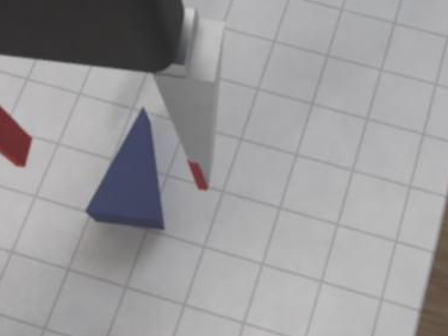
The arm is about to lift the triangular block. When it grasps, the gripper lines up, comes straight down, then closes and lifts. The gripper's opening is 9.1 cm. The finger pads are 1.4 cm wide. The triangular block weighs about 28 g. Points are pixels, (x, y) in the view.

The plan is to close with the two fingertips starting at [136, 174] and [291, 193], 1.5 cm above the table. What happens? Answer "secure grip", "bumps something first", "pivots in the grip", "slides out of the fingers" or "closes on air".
bumps something first
